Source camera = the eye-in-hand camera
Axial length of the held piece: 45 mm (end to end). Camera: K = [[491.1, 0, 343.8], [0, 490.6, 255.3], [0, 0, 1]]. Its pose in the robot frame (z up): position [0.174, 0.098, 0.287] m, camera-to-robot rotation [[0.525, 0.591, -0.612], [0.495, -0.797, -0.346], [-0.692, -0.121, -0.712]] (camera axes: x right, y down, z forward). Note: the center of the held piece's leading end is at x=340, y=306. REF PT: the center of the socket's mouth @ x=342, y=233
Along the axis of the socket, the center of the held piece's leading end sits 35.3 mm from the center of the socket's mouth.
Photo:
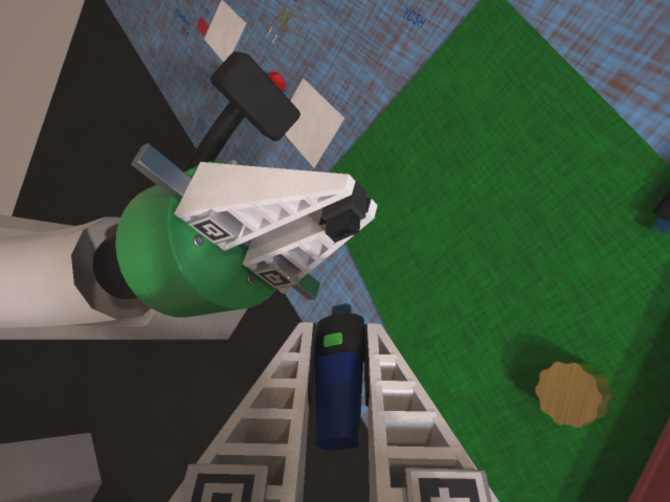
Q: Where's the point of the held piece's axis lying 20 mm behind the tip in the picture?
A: x=339, y=360

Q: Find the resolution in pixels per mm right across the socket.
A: 2.6

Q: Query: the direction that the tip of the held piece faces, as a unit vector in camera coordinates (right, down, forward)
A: [0.01, -0.77, 0.64]

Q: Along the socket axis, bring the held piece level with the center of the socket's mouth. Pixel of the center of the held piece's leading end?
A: x=346, y=227

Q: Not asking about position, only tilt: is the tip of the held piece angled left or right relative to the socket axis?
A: Left

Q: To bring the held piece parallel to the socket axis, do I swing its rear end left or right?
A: Left

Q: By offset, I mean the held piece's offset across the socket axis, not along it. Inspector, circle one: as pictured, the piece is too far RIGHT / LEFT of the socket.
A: Right

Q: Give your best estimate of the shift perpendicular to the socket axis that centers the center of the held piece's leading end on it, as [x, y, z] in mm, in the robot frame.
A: [-1.2, -3.3, -1.1]

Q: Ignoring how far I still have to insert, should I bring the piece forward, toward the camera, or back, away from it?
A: I should bring it back.

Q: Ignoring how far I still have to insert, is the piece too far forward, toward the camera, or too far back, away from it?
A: It's too far forward.

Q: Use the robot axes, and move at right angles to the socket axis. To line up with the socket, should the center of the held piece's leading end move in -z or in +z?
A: -z

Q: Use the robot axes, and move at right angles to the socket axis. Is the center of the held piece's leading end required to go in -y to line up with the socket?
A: Yes

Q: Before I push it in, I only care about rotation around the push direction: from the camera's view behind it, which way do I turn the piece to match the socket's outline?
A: Counterclockwise

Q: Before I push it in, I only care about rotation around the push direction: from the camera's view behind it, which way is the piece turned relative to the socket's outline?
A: Clockwise
